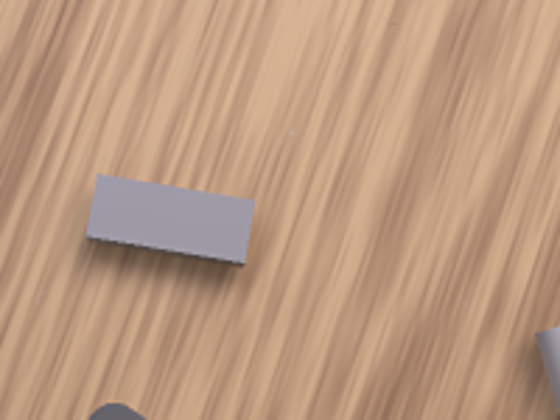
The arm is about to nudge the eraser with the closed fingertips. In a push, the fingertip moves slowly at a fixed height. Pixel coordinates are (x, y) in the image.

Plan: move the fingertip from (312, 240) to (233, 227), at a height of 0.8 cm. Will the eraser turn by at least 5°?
No
